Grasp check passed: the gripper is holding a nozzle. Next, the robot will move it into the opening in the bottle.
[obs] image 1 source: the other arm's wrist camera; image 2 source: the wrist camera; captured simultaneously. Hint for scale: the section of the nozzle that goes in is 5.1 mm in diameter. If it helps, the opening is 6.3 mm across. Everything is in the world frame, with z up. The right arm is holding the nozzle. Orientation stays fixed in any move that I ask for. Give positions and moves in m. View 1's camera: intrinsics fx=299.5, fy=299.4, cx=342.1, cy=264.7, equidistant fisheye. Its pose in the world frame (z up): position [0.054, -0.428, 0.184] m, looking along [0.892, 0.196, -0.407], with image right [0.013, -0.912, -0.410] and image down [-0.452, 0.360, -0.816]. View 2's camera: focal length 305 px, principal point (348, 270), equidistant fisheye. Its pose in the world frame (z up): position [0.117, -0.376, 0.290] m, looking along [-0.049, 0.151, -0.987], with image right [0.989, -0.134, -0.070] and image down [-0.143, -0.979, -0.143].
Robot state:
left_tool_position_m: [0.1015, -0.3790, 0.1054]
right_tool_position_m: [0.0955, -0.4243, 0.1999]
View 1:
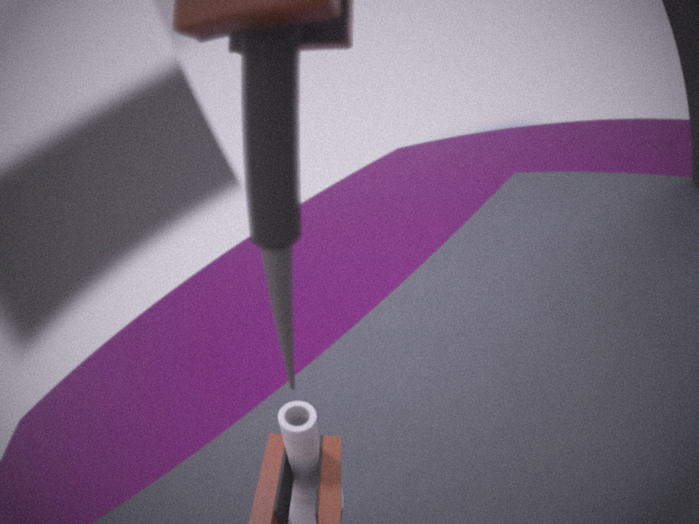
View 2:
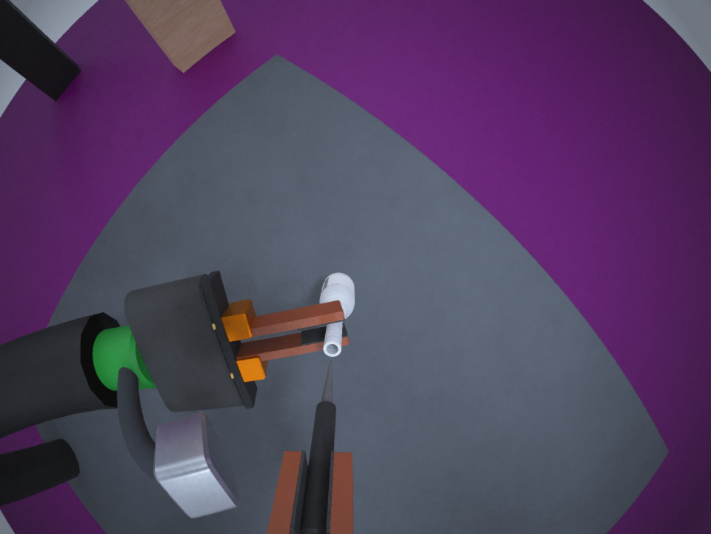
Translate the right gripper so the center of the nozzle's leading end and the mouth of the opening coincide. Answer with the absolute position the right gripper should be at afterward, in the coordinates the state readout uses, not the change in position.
[0.0955, -0.4197, 0.1901]
